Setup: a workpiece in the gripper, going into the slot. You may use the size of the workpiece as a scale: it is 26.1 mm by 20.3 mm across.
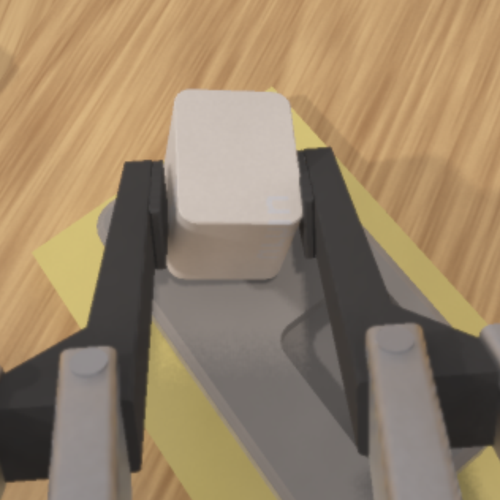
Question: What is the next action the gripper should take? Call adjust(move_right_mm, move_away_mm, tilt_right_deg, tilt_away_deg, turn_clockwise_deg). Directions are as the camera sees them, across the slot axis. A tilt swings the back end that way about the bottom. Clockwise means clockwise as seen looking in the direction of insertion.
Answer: adjust(23.5, -27.2, -14, -7, -33)
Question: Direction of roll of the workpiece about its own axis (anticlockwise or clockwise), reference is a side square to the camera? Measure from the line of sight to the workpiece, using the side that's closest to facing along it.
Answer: Anticlockwise
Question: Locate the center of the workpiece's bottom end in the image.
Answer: (220, 213)
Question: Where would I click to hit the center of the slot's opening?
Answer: (369, 361)
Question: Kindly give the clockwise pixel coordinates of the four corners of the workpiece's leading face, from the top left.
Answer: (163, 151), (268, 154), (282, 279), (166, 279)
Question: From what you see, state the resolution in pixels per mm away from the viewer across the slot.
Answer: 6.0
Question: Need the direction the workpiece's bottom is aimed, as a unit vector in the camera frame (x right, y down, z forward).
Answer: [-0.15, 0.61, 0.78]
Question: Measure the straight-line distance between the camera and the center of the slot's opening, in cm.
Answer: 16.7 cm
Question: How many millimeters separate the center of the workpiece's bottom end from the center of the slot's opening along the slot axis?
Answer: Unclear from nearly end-on: roughly 0 to 16 mm. A side view would help.
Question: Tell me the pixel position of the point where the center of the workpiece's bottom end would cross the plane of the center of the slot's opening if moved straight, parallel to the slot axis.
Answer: (224, 225)
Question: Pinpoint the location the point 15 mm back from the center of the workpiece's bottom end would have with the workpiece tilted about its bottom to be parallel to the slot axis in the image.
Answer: (211, 179)
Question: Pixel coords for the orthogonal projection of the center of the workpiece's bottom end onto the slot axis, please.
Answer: (370, 352)
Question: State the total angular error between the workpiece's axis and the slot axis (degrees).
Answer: 15
